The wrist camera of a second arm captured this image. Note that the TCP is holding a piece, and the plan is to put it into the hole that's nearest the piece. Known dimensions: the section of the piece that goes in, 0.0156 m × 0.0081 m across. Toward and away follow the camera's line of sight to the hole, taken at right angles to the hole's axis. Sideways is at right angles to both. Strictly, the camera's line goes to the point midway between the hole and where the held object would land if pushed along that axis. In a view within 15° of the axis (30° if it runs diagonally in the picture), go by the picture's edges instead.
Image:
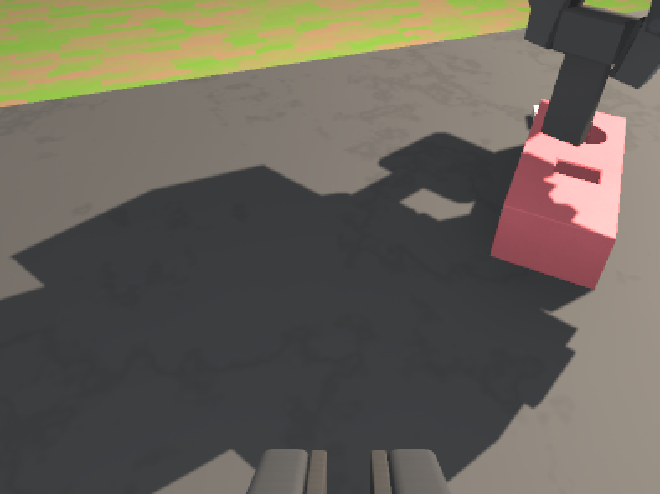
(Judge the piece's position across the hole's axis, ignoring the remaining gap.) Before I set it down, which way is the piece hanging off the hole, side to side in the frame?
Left
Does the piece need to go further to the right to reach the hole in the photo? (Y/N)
Y
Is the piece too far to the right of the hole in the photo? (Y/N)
N
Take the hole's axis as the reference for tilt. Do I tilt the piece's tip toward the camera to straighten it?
No.
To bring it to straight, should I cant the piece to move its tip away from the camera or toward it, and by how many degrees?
Tip away from the camera, 10.0°
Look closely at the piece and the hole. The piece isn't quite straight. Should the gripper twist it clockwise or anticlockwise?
anticlockwise
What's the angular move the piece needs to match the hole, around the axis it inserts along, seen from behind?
17.3 degrees counterclockwise
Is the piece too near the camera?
No
